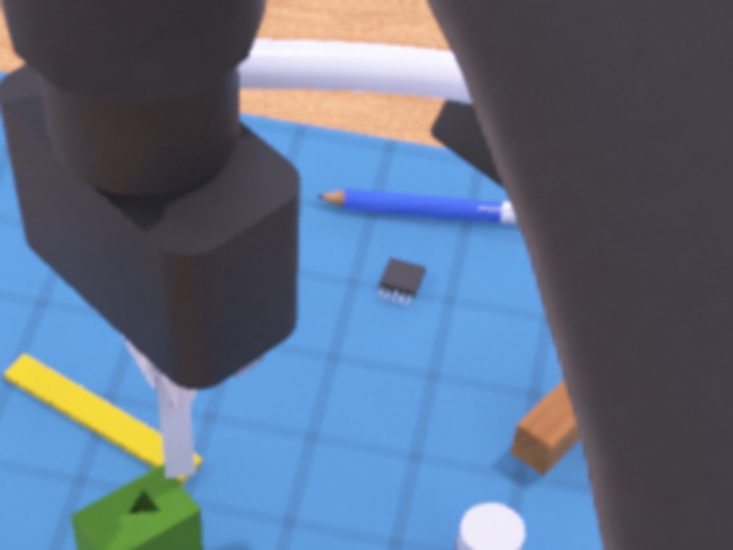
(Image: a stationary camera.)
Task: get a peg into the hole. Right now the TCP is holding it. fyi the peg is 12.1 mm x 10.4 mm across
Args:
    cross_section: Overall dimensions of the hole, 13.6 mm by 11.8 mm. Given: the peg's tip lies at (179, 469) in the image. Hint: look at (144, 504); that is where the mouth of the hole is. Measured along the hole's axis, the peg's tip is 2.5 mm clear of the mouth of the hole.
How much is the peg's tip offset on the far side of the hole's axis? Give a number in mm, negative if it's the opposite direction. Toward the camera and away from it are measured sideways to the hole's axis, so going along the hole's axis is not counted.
14

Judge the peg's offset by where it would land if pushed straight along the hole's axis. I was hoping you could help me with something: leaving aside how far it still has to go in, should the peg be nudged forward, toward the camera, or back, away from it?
forward

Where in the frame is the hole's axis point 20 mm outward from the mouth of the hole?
(141, 476)

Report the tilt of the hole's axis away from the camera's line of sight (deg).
34

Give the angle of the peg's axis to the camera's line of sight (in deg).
36

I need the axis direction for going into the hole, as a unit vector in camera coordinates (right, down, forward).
[-0.02, 0.52, 0.85]

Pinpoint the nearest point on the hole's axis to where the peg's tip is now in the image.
(143, 501)

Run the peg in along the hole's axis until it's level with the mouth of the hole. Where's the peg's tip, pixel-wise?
(179, 473)

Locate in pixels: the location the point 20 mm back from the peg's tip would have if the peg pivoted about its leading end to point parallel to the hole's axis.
(177, 440)
